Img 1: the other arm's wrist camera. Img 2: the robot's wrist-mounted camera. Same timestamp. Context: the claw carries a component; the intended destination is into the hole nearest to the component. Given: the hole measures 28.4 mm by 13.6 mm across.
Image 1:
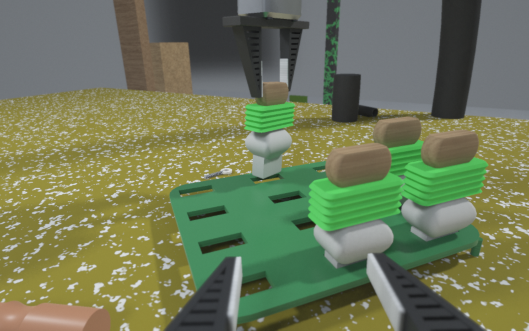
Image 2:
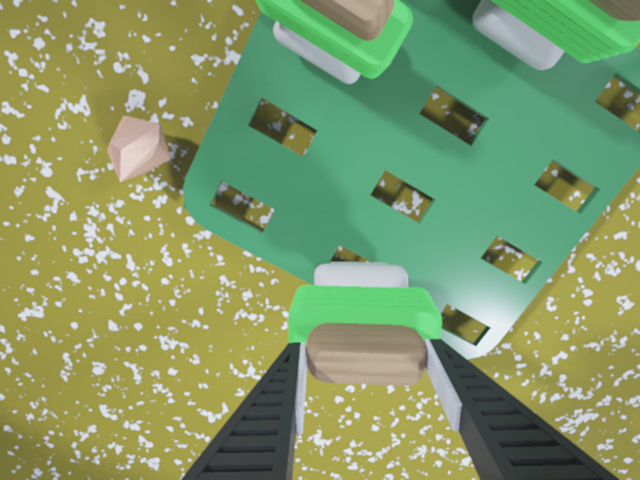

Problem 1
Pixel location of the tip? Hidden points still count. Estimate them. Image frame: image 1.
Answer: x=266, y=173
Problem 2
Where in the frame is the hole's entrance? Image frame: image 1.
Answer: x=267, y=178
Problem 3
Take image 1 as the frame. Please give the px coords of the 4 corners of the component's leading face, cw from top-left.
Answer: x=252, y=175, x=270, y=168, x=280, y=171, x=263, y=178
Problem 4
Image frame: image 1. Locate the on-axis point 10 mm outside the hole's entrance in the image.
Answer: x=267, y=168
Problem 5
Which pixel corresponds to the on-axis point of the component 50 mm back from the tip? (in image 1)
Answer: x=270, y=118
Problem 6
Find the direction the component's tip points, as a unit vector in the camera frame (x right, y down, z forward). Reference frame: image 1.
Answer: [-0.06, 0.94, 0.33]
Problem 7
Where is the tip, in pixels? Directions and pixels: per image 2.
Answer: x=358, y=273
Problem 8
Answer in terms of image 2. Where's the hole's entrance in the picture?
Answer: x=357, y=269
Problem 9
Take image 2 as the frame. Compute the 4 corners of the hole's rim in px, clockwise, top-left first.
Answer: x=339, y=244, x=388, y=271, x=374, y=293, x=325, y=267
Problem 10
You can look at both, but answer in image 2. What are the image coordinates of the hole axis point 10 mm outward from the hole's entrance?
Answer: x=359, y=277
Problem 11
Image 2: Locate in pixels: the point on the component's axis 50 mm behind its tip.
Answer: x=362, y=320
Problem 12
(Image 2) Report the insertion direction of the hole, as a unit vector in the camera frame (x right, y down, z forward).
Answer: [0.01, -0.29, 0.96]
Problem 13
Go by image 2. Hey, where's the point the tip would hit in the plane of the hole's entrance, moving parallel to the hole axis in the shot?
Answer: x=357, y=270
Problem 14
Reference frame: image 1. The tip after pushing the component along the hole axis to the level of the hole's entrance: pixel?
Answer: x=267, y=178
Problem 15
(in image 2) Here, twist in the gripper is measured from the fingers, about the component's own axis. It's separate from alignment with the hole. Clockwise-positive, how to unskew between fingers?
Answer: -2°
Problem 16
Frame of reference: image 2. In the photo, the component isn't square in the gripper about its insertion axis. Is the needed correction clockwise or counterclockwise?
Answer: Counterclockwise
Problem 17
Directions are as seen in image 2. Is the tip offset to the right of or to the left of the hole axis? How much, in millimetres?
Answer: left, 0.1 mm
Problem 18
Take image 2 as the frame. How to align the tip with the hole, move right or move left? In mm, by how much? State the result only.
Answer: right, 0.1 mm
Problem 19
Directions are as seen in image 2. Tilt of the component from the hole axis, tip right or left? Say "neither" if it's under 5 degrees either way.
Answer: neither
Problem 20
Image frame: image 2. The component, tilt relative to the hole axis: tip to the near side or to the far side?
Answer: far side
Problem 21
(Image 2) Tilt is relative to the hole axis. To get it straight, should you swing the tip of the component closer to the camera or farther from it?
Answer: closer
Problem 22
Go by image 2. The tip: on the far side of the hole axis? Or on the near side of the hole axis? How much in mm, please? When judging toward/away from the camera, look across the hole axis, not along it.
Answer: far side, 0.3 mm
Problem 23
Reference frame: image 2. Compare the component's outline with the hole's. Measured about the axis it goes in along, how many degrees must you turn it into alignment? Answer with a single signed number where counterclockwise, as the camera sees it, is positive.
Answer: -30 degrees
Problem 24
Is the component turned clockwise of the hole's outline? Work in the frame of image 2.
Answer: No.
